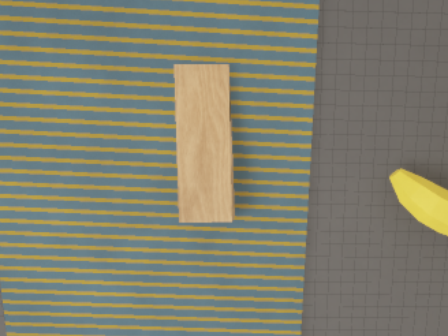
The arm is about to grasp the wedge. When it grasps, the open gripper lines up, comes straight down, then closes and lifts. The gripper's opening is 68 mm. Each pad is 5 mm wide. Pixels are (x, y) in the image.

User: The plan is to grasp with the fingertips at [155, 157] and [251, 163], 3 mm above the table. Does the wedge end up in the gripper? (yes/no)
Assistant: yes
